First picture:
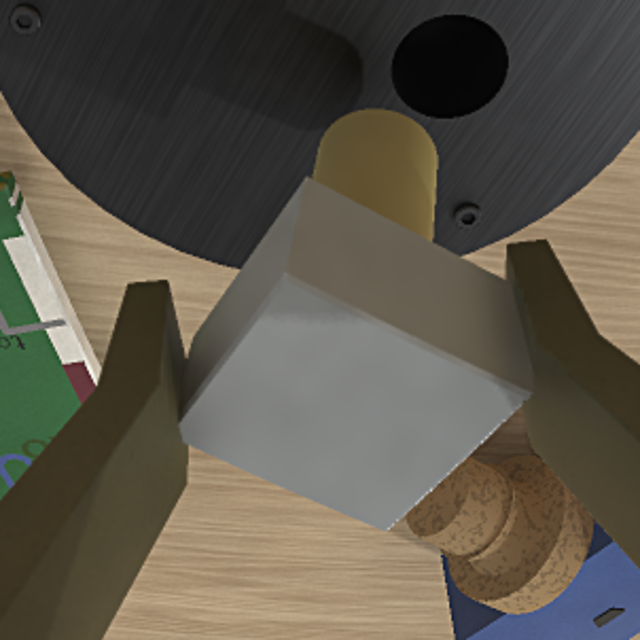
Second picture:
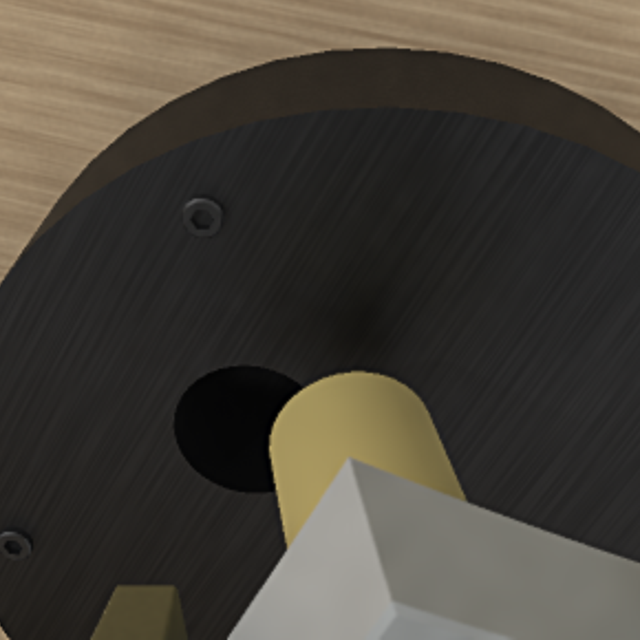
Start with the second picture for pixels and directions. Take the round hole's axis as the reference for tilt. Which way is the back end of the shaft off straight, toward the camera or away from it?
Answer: Toward the camera, by 2°.
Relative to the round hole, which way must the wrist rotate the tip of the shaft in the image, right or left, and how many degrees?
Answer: Right, 10 degrees
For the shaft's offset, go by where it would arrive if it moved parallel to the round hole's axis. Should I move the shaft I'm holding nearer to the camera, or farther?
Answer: I should move it farther.
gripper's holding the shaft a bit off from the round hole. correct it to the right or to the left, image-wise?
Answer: to the left
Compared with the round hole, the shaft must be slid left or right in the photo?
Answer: Left
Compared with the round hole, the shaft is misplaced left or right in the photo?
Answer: Right
